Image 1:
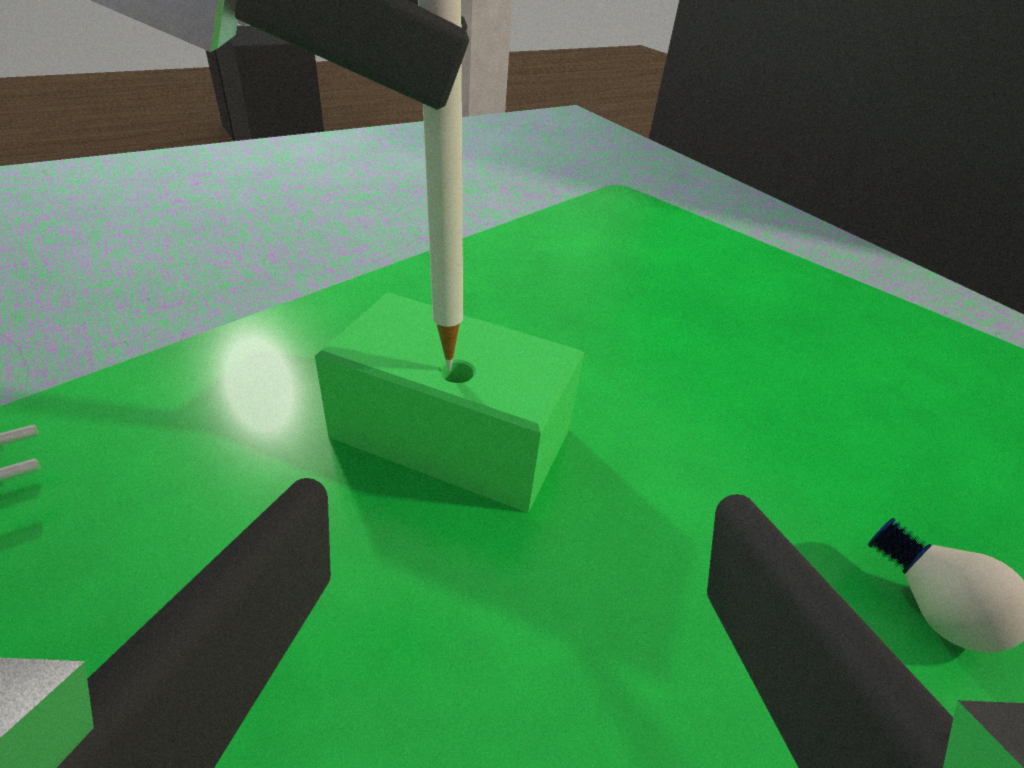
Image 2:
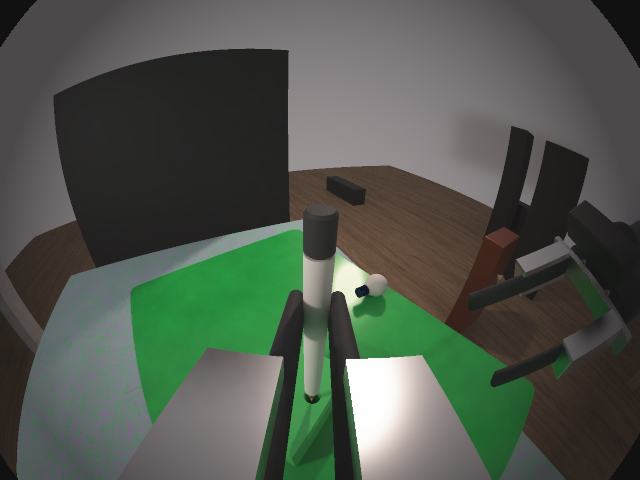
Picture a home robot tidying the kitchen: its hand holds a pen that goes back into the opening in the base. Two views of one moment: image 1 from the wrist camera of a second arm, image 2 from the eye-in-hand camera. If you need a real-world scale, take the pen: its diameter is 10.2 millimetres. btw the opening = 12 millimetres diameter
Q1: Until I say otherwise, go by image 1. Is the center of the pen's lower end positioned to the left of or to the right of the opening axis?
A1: left
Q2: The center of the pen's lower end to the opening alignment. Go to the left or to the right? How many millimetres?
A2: 2.9 mm right
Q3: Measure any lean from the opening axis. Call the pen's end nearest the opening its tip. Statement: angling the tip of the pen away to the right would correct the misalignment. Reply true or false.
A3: false
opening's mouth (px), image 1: (457, 371)
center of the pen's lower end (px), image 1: (449, 369)
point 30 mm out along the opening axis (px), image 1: (459, 300)
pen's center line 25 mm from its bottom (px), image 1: (447, 312)
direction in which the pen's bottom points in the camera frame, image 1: [-0.05, 0.76, 0.65]
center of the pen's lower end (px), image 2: (311, 399)
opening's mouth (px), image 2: (312, 396)
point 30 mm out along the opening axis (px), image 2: (313, 379)
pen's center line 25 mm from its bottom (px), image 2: (312, 387)
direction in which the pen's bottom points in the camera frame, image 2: [-0.03, 0.83, 0.56]
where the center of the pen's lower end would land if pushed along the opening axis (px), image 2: (311, 399)
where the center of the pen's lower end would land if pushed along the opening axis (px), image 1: (449, 370)
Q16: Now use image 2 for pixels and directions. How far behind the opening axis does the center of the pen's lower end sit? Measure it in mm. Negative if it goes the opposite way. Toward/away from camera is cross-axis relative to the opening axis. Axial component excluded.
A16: -2.9
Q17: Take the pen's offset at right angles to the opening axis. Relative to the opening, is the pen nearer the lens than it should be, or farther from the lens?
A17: Nearer
